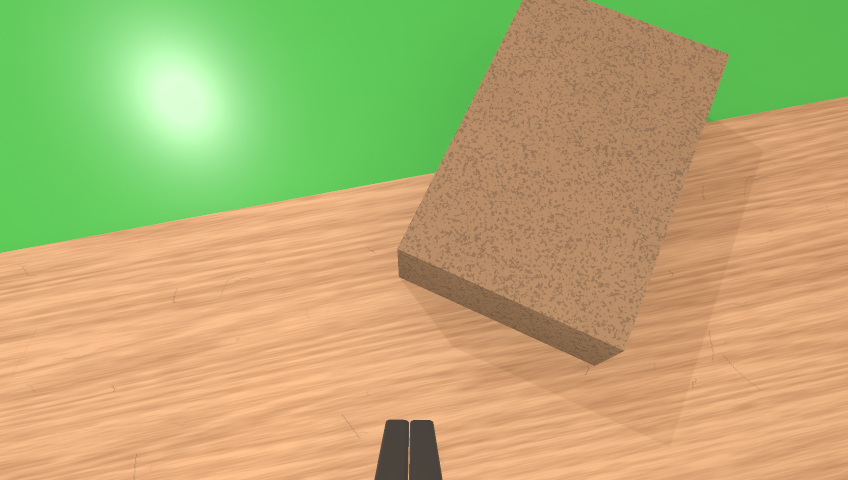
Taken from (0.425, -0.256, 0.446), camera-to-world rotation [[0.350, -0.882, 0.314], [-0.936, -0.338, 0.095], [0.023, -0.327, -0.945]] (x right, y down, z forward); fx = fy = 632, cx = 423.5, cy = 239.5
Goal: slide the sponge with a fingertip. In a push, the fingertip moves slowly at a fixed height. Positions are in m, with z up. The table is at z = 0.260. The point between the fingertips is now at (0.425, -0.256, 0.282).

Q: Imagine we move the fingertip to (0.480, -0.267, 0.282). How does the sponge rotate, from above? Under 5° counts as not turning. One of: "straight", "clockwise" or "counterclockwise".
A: straight

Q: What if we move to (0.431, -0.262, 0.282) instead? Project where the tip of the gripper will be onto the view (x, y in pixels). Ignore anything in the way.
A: (437, 442)

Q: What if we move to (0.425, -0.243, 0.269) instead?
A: (361, 440)
